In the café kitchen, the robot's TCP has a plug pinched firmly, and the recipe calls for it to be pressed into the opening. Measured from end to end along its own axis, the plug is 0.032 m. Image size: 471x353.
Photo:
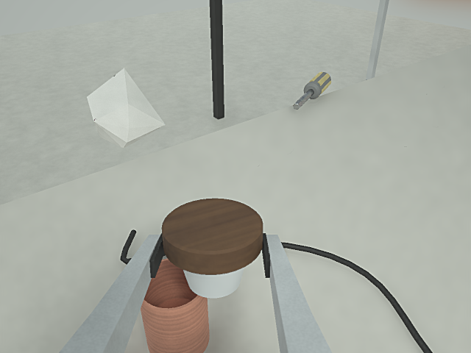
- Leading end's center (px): [214, 279]
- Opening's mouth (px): [171, 282]
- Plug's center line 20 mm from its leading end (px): [213, 244]
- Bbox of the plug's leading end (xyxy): [188, 263, 240, 298]
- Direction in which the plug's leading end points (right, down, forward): [0.00, 0.90, 0.44]
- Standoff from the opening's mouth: 0.0103 m
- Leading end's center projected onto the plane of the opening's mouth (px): [215, 294]
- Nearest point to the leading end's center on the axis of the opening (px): [169, 267]
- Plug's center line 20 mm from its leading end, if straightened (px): [213, 248]

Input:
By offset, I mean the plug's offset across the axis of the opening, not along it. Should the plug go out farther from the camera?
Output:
Yes

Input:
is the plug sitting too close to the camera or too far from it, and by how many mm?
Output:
too close to the camera, 11.2 mm

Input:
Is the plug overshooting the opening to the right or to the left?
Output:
right

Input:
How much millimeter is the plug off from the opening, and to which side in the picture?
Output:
20.6 mm to the right

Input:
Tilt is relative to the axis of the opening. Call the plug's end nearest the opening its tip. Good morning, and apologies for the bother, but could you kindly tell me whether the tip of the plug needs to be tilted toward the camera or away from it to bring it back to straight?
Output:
Away
